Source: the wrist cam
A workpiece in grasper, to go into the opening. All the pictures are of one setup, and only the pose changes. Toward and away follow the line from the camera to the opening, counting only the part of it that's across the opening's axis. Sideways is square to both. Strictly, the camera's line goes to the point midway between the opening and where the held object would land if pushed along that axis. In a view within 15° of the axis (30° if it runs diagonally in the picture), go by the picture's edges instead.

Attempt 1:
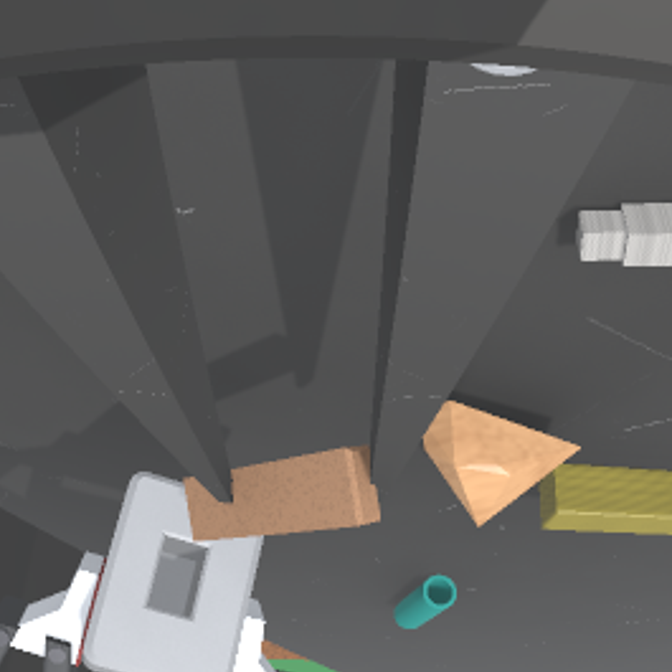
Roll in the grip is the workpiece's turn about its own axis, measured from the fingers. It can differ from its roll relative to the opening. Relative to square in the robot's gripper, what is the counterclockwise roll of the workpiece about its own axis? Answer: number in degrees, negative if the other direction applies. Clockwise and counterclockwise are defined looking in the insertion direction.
16
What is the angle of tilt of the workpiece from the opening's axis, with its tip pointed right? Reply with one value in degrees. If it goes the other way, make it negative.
-29
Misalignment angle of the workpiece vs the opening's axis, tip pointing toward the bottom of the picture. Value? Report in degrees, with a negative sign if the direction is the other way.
-6
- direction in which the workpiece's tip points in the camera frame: [-0.74, 0.17, 0.65]

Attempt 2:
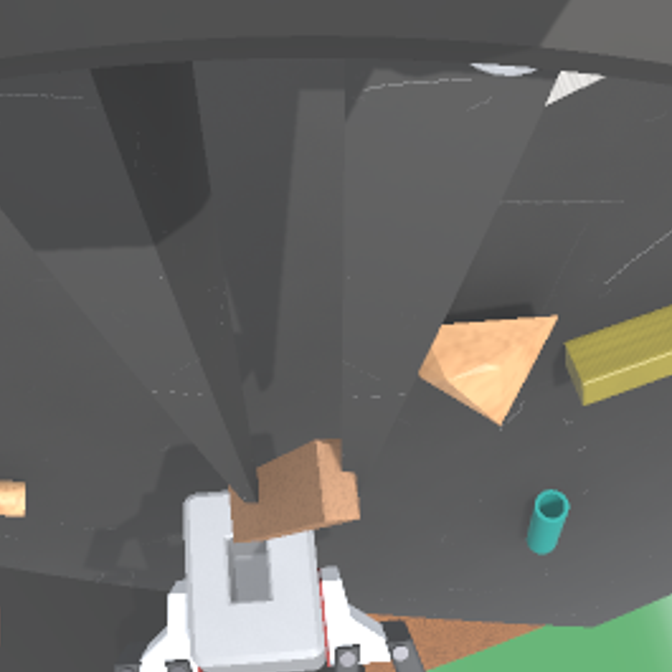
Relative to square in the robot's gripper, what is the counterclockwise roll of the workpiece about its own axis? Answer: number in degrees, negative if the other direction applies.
9
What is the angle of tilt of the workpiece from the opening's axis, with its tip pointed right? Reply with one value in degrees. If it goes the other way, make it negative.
-20
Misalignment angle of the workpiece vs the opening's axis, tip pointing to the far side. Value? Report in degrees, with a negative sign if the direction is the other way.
21
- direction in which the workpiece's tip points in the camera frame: [-0.44, 0.22, 0.87]

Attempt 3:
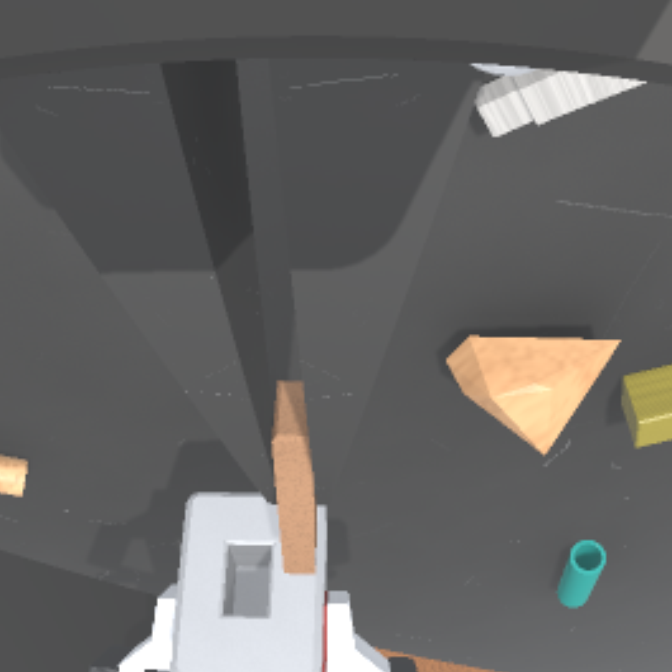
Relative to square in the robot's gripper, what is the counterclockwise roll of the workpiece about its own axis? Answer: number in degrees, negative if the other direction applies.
0
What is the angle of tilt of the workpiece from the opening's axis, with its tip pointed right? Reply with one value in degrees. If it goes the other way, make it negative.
-3
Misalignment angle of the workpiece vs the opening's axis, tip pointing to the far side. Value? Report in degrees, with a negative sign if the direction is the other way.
-10
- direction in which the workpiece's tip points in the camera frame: [0.00, 0.64, 0.77]

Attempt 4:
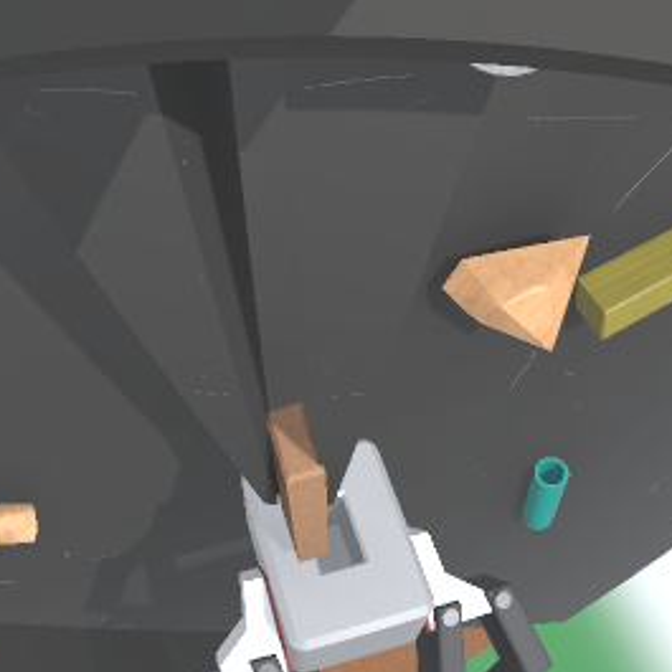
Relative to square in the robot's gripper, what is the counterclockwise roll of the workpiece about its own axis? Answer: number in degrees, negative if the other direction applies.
19
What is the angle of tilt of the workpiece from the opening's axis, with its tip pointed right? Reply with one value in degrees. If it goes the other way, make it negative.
3
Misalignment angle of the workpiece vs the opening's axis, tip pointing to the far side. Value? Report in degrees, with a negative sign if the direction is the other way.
5
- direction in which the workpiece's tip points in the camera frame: [0.01, 0.45, 0.89]

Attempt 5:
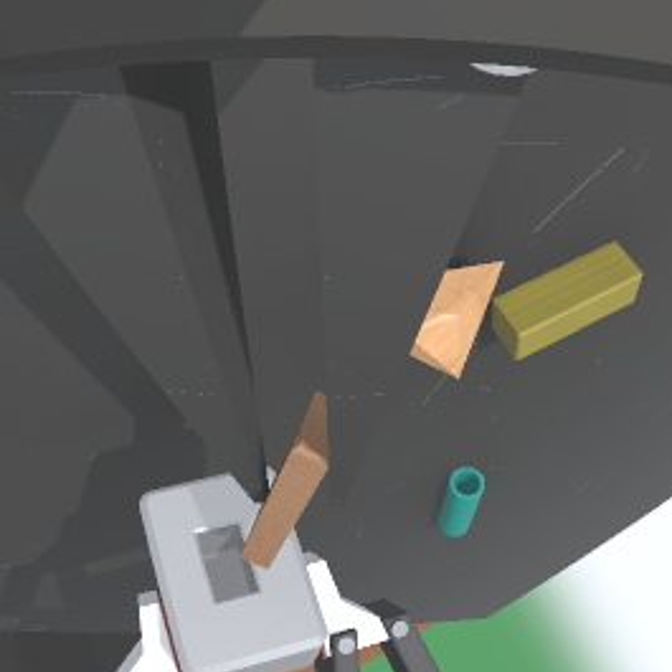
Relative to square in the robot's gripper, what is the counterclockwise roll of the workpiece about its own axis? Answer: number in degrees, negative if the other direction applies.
-16
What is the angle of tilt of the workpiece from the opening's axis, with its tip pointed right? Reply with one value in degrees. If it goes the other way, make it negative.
-9
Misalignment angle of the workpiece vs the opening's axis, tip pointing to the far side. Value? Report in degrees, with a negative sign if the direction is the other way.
-4
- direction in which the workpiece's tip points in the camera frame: [-0.28, 0.53, 0.80]

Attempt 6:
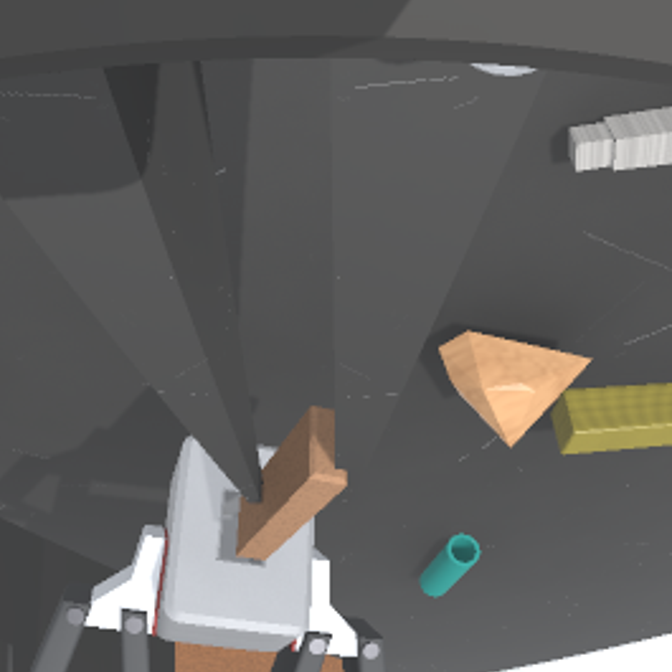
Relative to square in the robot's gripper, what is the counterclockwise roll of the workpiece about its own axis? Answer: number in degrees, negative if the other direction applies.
0
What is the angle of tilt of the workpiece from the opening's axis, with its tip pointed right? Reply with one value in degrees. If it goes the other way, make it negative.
-4
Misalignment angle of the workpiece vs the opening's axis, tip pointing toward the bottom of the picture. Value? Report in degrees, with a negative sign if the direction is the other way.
0
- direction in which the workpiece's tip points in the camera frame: [-0.36, 0.43, 0.83]

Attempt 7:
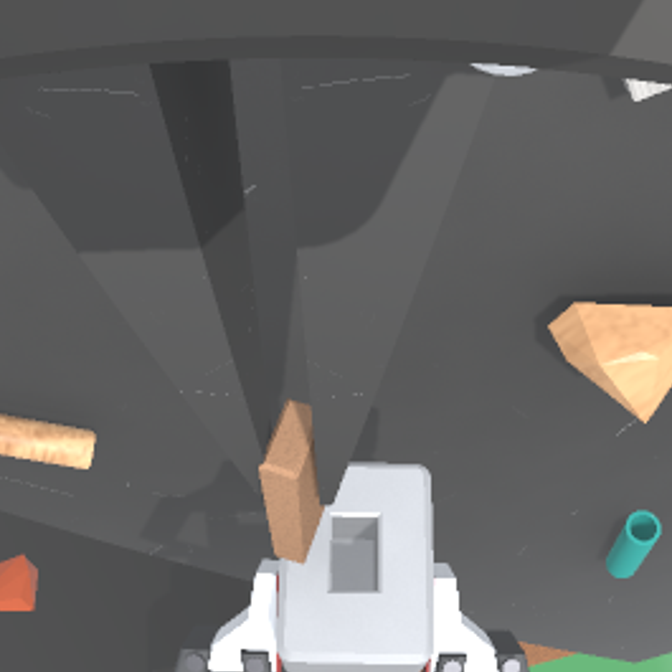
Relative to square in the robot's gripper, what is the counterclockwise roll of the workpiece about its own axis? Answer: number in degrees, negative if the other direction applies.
-17
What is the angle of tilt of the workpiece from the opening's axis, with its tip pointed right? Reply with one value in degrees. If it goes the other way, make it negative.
-1
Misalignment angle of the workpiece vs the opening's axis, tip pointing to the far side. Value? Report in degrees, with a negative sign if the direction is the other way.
-1
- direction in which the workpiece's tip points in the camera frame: [0.00, 0.47, 0.88]

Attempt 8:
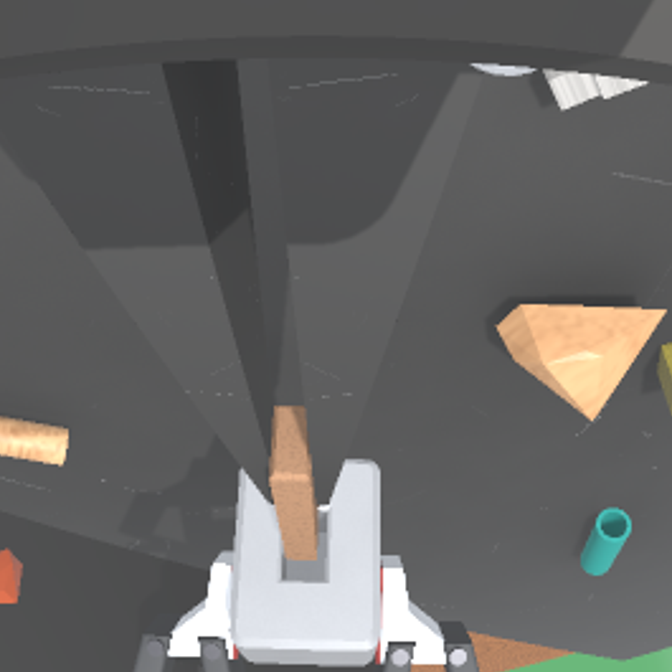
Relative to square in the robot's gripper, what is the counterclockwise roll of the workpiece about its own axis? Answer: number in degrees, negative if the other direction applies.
0
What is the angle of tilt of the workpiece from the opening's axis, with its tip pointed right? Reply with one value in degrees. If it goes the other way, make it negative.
0
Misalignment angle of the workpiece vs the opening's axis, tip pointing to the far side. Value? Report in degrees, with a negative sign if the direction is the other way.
0
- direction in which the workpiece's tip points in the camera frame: [0.01, 0.45, 0.89]
